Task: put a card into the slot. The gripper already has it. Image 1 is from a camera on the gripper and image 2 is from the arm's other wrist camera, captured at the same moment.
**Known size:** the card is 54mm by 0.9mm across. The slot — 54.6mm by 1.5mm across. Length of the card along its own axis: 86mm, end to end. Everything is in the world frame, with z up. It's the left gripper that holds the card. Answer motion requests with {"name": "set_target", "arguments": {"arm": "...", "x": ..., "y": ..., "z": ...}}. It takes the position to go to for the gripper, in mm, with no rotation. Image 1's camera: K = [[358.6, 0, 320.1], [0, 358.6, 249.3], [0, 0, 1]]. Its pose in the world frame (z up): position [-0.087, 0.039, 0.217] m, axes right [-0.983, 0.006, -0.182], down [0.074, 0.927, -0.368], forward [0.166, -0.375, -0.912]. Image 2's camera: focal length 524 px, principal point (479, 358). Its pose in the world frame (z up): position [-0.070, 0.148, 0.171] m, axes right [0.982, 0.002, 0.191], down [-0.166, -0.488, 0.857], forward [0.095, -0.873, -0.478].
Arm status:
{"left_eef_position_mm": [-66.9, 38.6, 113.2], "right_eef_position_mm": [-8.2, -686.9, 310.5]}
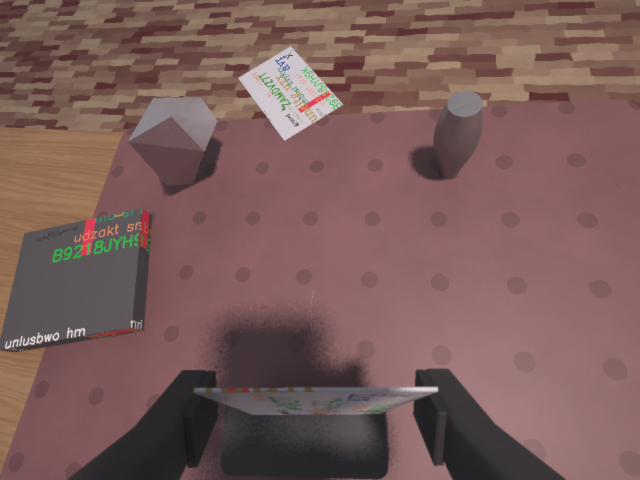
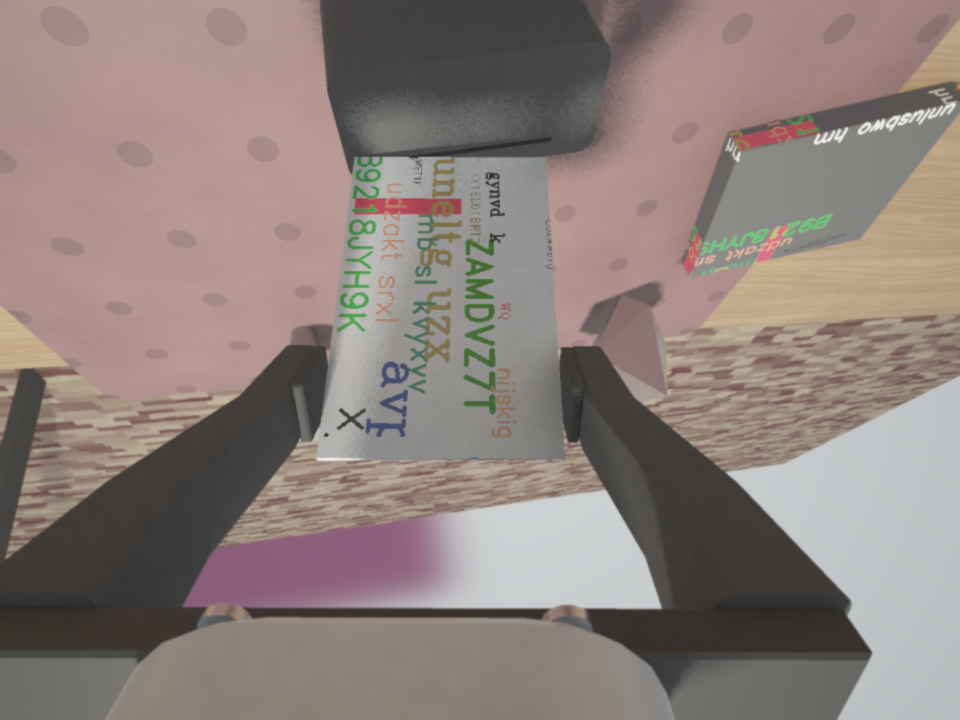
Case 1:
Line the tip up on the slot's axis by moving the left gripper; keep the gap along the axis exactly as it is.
{"name": "set_target", "arguments": {"arm": "left", "x": -63.0, "y": 35.9, "z": 113.2}}
